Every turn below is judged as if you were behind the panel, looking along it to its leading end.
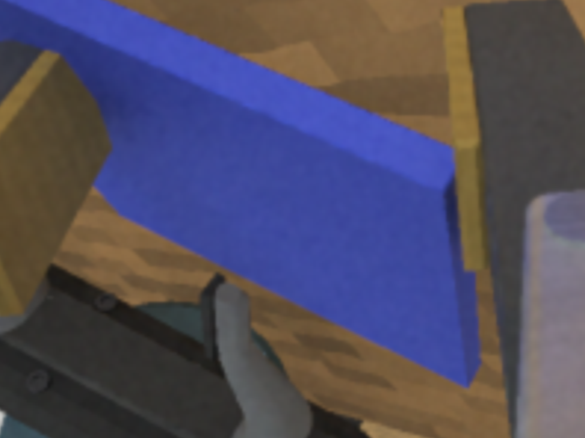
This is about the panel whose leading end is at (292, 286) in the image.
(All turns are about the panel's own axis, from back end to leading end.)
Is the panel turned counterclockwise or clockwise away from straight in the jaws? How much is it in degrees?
clockwise, 31.7°
